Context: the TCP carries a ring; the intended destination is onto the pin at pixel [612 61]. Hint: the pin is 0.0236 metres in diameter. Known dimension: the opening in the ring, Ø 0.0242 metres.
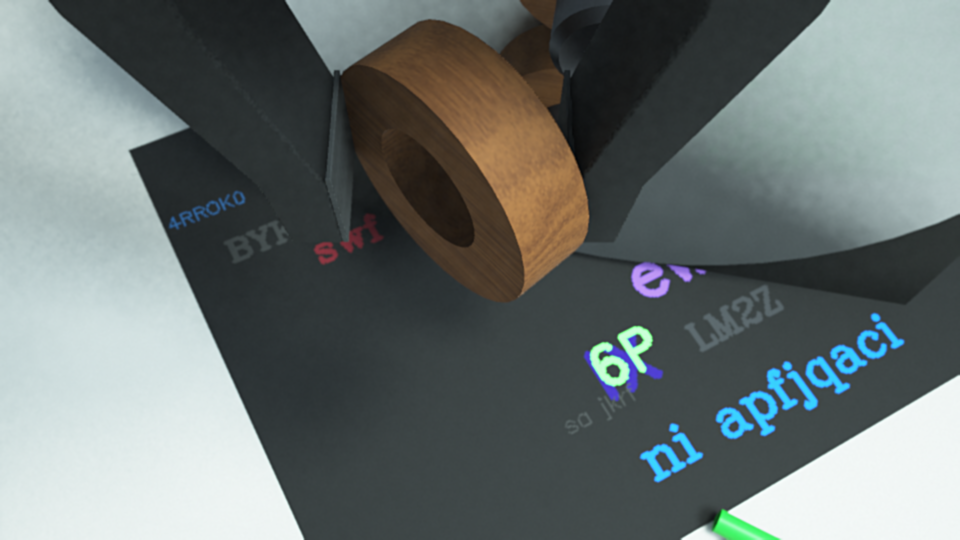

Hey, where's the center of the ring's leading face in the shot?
(490, 142)
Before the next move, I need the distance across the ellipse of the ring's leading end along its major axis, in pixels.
277 px
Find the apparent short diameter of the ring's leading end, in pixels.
116 px
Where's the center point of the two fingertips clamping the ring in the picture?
(454, 190)
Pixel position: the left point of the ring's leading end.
(402, 62)
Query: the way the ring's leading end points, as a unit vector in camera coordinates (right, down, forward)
[0.74, -0.59, 0.33]
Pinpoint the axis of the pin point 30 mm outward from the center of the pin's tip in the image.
(596, 200)
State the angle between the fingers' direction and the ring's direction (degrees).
87 degrees
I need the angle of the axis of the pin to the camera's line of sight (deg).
48 degrees
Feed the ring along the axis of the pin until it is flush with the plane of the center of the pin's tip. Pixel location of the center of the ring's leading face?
(506, 59)
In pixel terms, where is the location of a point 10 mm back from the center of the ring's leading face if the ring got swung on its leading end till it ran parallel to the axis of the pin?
(481, 189)
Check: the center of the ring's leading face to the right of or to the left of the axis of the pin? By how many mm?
left, 19 mm
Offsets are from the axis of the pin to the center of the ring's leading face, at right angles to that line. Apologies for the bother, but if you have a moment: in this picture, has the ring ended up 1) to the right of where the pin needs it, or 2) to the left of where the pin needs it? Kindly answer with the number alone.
2
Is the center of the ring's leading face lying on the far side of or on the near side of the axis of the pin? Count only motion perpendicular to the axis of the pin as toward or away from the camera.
far side
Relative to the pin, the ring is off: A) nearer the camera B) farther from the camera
B
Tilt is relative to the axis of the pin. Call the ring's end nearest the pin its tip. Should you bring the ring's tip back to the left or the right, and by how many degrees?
The left, 39°
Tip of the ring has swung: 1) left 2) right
2
